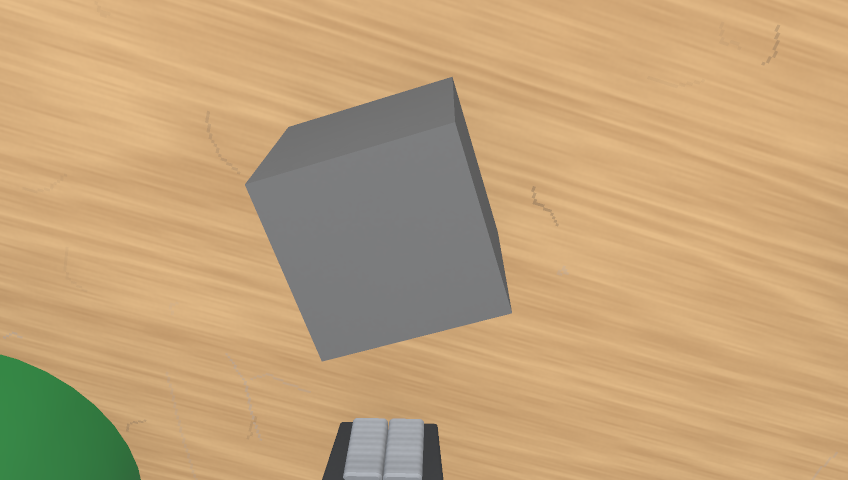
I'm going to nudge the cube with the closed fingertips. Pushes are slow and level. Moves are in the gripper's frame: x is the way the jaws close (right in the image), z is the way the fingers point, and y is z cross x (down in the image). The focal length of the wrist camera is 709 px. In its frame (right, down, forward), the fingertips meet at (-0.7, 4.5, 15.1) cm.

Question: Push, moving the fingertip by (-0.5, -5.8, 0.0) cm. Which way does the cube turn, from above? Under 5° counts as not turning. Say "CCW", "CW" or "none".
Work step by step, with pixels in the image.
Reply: The push goes from (389, 450) to (357, 196).
In the image, it goes mostly up.
The center of mass is at (390, 211). Projected to the push's height, it's at (394, 190).
The push's line passes left of the center of mass.
Pushing up, left of the center of mass, turns it clockwise.
Answer: CW
